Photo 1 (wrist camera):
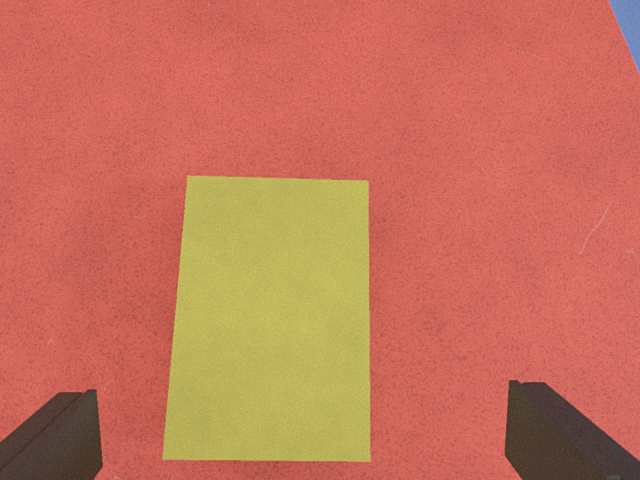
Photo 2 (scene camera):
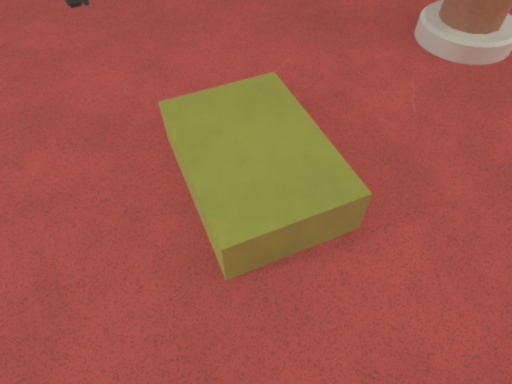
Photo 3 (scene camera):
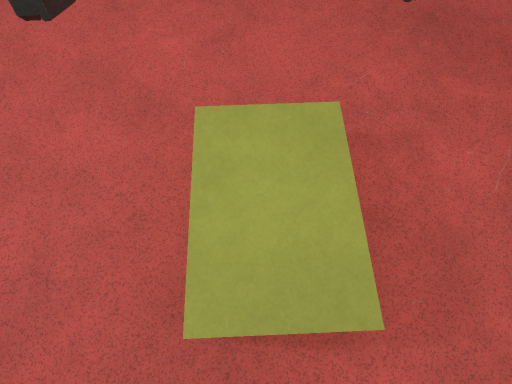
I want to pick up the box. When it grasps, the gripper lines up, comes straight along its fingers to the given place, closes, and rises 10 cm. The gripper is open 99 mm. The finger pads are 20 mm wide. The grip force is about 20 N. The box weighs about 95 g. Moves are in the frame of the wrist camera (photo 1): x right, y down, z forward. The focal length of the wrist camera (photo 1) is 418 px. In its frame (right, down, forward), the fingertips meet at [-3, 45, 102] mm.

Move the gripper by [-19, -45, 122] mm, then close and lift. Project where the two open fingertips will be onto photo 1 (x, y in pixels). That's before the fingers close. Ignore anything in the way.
[185, 240] and [370, 238]

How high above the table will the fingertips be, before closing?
8 mm

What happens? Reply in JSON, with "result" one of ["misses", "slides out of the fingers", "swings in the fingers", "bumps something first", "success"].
{"result": "success"}
